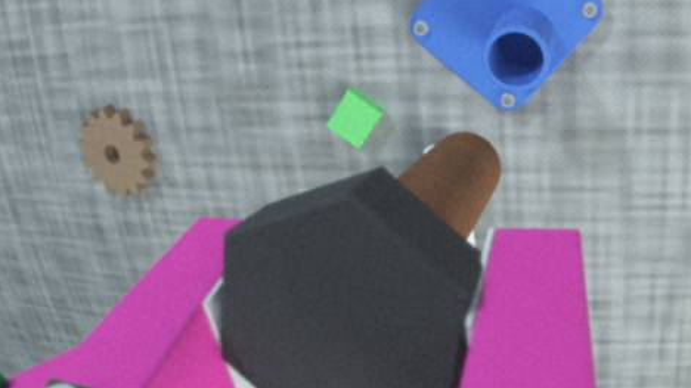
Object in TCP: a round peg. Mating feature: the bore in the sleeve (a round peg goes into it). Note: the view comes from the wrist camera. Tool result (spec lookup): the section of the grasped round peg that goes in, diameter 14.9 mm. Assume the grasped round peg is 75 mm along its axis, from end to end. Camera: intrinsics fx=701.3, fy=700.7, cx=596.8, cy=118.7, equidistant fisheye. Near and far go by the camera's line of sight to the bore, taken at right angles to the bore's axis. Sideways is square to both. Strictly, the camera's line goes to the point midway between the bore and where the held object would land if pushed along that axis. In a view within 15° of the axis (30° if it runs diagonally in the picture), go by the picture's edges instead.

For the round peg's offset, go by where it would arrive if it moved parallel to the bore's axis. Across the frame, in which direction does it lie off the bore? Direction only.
left
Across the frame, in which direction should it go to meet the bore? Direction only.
right
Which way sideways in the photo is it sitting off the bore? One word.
left
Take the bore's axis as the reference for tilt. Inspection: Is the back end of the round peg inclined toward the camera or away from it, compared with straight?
The back end is inclined 10° toward the camera.
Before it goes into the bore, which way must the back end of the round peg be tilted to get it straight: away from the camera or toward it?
The back end must be tilted 10° away from the camera.
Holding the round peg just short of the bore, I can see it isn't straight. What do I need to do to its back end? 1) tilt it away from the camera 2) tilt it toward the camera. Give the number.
1
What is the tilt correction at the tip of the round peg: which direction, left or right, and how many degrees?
Left, 5°
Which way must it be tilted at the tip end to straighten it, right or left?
left
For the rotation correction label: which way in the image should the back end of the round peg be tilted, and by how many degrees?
Right, 5°
